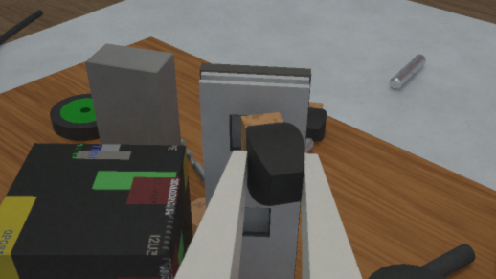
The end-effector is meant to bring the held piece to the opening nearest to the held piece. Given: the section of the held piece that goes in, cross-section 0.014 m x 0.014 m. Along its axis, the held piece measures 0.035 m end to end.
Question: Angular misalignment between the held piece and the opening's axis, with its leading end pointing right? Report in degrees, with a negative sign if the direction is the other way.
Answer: -17

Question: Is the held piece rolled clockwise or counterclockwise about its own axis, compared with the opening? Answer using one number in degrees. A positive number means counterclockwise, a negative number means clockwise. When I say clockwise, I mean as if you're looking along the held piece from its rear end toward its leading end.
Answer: 0

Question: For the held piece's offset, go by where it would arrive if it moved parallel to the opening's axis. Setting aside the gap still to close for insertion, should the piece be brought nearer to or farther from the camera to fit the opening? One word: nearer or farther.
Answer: farther

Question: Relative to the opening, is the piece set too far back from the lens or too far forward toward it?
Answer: Too far forward toward the lens, 6.6 mm.

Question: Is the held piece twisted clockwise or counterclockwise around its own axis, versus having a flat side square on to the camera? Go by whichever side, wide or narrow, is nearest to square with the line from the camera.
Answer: Clockwise
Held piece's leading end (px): (259, 129)
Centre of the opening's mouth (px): (251, 134)
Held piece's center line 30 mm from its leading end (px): (281, 179)
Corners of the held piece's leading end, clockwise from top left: (241, 116), (277, 112), (276, 142), (241, 147)
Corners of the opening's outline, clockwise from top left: (231, 116), (272, 118), (271, 152), (231, 150)
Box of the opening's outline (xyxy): [231, 116, 272, 152]
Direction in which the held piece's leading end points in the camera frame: [-0.29, -0.62, 0.73]
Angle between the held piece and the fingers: 17°
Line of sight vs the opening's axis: 34°
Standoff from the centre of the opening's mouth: 6.4 mm
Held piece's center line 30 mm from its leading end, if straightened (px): (254, 180)
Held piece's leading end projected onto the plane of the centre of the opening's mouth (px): (260, 120)
